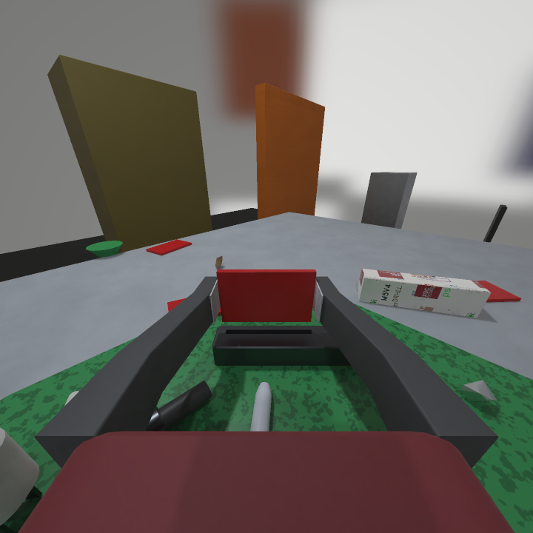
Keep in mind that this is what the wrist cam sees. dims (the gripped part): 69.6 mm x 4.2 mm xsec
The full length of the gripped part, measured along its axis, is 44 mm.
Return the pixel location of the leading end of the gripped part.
(266, 320)

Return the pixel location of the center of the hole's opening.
(268, 331)

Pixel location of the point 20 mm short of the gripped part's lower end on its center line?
(266, 299)

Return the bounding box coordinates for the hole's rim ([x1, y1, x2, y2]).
[225, 329, 312, 333]

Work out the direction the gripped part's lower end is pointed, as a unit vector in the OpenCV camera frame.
[0.00, 0.89, 0.45]

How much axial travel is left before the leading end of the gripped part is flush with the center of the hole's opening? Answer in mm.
11.6 mm

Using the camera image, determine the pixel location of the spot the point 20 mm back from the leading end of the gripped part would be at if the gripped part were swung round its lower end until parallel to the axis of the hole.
(266, 299)

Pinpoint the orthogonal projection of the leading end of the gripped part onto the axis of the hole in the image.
(268, 320)

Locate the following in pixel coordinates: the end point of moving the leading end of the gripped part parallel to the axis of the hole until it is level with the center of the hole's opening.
(266, 331)

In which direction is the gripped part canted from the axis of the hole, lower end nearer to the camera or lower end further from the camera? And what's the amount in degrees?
0°

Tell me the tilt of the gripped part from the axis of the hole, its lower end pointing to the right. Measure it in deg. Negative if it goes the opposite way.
0

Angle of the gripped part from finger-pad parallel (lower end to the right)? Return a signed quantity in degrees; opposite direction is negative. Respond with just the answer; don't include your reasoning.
0
